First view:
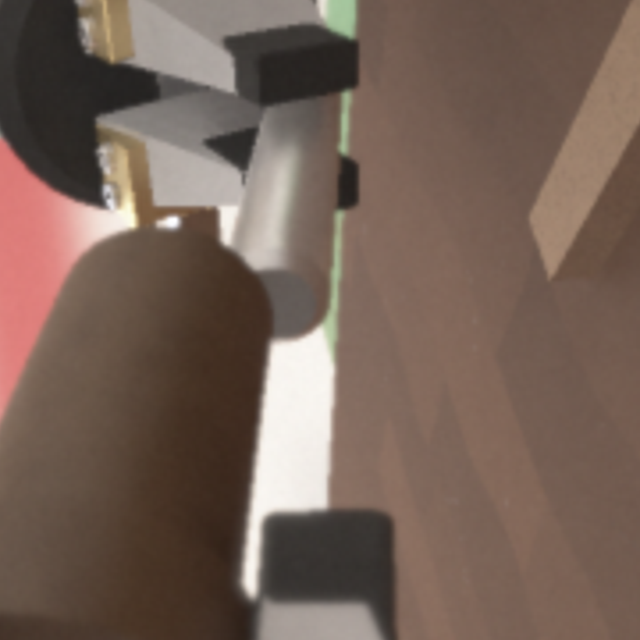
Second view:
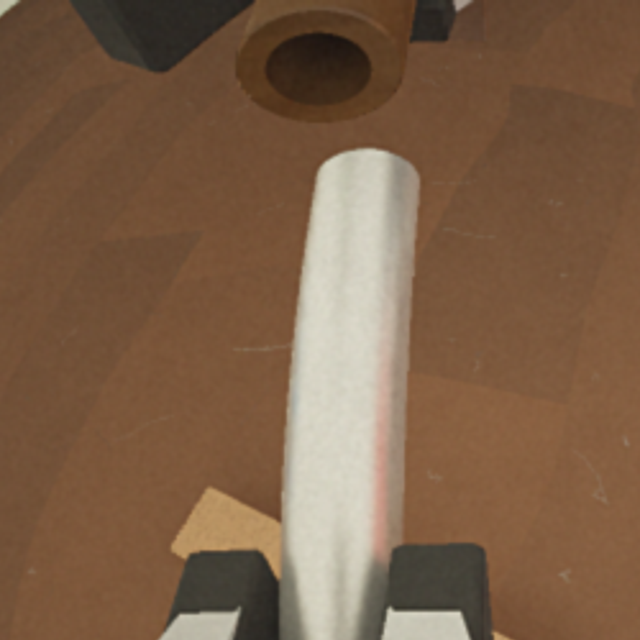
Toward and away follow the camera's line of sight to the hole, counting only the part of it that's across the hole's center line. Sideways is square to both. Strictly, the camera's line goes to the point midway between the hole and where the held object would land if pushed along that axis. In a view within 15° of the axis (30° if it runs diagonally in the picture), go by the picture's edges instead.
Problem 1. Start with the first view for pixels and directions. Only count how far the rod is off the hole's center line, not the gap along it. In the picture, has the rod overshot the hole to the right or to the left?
It has overshot to the right.
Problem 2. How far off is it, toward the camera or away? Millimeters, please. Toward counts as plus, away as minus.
-3.0 mm
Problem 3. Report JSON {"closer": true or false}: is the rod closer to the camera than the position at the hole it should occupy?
{"closer": false}
